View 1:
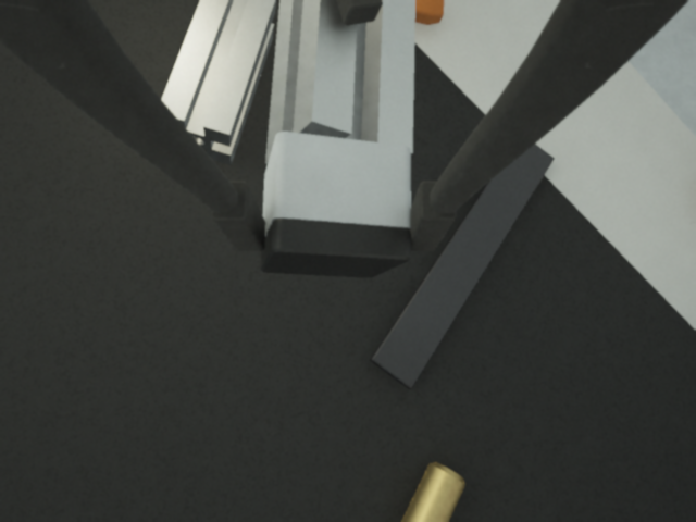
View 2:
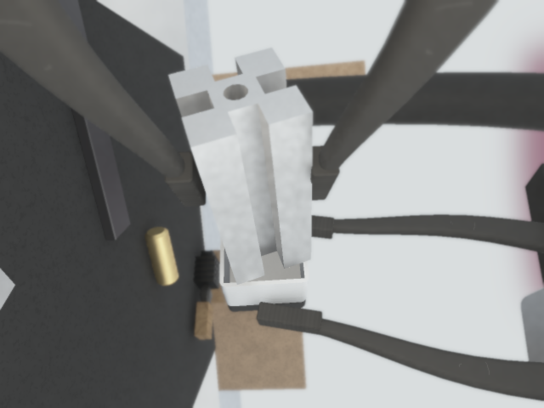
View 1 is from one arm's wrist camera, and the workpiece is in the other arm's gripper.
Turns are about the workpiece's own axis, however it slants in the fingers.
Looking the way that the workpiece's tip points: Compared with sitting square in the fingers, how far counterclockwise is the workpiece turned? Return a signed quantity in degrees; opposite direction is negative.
16
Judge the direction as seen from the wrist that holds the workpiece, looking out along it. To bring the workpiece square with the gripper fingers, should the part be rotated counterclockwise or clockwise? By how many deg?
16 deg clockwise
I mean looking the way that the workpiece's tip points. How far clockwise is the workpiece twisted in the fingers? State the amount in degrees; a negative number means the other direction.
-16
